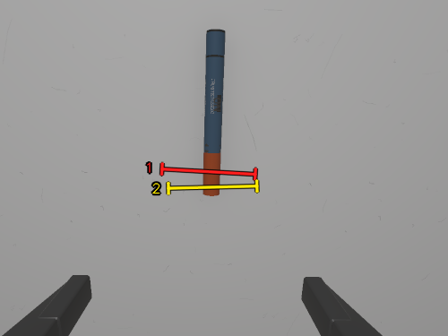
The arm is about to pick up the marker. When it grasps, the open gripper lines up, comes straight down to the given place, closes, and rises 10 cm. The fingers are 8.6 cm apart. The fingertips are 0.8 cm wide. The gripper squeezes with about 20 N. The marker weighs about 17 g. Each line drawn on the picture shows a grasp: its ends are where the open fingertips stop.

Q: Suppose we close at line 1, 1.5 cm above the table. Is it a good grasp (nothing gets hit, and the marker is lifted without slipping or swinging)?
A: No.
